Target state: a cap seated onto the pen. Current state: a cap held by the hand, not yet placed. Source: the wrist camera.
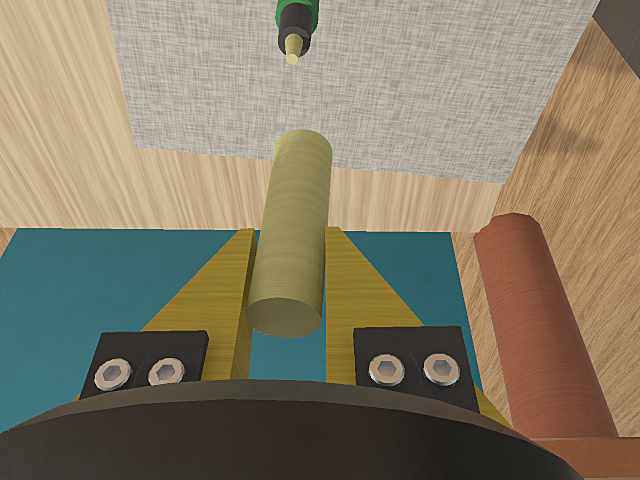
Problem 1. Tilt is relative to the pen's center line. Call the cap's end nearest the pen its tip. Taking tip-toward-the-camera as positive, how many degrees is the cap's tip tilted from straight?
2 degrees

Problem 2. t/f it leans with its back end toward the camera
false

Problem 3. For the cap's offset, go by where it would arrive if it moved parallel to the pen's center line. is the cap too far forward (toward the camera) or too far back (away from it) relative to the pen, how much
too far back, 1.0 mm

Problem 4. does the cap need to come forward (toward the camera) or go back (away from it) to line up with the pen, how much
forward, 1.0 mm

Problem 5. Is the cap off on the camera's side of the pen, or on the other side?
the other side

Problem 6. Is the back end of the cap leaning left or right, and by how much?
Left, 2°

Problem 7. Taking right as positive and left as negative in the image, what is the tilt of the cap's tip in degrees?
2°

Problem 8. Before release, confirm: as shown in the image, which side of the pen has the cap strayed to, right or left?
Right

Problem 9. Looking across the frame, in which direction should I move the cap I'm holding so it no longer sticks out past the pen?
To the left.
